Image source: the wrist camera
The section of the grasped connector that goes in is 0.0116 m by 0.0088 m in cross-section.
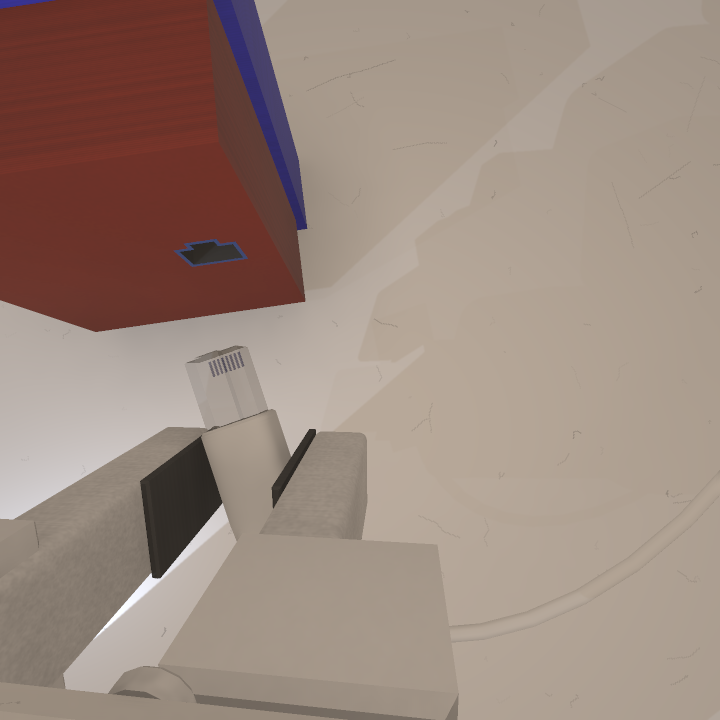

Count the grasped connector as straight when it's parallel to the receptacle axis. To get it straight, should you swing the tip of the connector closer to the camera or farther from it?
farther
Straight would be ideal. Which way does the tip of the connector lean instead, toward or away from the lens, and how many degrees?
Toward the lens, 4°
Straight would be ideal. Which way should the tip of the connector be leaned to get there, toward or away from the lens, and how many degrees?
Away from the lens, 4°
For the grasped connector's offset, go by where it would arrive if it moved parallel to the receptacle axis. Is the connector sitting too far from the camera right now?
No
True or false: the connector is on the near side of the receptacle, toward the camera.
True
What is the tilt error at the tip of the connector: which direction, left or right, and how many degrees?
Left, 13°
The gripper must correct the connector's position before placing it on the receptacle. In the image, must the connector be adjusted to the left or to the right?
To the right
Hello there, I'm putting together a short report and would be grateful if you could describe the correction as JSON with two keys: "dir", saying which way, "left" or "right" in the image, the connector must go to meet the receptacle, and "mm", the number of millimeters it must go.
{"dir": "right", "mm": 0.7}
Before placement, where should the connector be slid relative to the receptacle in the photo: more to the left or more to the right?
It should be slid more to the right.
